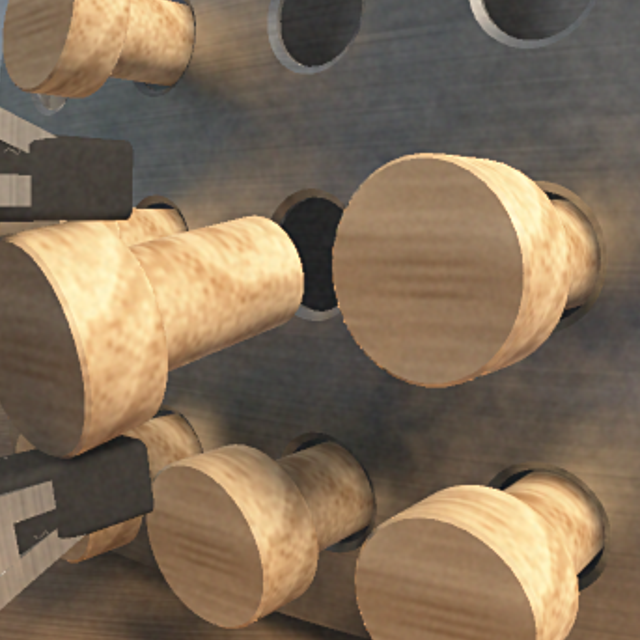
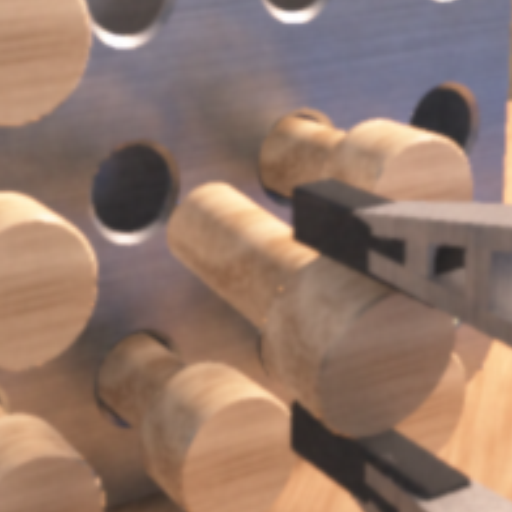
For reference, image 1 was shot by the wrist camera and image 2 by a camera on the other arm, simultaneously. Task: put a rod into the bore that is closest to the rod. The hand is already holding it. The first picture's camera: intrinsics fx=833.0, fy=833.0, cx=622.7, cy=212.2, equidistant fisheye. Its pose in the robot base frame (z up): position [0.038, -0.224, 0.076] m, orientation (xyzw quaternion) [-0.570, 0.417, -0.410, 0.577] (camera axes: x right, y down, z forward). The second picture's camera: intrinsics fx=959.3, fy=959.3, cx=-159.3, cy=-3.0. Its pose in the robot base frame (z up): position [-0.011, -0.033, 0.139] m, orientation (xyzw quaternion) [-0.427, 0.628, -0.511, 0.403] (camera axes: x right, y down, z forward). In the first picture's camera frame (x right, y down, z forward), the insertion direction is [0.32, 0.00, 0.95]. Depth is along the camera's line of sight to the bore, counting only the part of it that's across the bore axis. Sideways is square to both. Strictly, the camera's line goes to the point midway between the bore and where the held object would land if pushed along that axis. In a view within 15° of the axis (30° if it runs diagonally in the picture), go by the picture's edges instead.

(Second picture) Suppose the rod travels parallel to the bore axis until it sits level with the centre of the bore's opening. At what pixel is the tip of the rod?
(151, 195)

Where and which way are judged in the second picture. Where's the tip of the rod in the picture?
(199, 219)

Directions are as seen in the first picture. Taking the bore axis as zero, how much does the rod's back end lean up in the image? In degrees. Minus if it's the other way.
-9

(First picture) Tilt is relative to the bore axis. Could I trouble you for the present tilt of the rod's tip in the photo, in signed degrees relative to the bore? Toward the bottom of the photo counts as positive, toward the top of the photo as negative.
-9°

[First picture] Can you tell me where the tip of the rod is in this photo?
(268, 269)

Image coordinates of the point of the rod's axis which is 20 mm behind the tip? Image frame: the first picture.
(164, 303)

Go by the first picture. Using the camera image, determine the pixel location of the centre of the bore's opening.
(311, 254)

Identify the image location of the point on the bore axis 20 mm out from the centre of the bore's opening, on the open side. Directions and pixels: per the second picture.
(204, 227)

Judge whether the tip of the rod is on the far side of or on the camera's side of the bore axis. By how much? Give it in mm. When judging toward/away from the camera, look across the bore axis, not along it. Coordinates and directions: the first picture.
4 mm to the camera's side

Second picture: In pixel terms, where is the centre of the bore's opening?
(135, 191)

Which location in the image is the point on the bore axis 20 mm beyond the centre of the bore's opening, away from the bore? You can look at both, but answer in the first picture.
(221, 260)

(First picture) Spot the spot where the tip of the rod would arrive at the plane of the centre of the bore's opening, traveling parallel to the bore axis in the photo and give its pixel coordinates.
(328, 264)

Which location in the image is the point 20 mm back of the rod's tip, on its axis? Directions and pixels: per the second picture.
(278, 280)

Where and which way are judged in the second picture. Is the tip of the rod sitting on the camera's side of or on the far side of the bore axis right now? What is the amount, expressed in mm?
4 mm to the far side

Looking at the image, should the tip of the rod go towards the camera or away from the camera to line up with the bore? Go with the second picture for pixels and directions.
Towards
